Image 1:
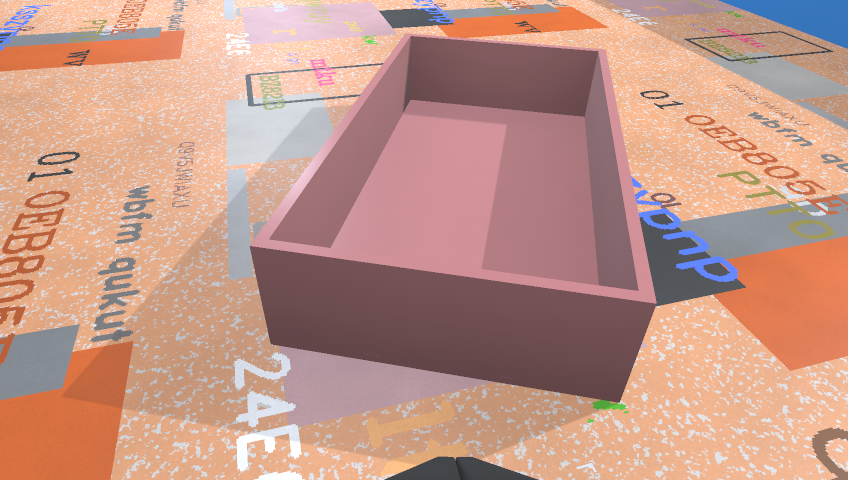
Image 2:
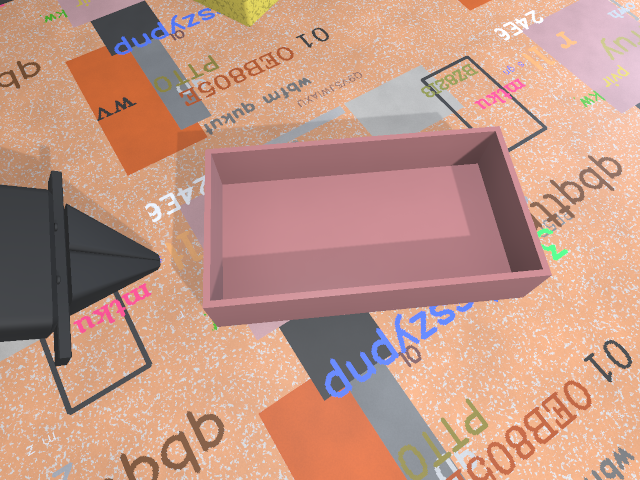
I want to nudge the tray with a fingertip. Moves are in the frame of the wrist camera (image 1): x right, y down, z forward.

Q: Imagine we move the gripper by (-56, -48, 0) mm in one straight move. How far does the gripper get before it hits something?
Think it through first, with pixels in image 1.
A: Path of the gripper's tip: (454, 466) to (227, 270)
Height above the table: 10 mm to 48 mm
Nothing is in the way.
Answer: All the way
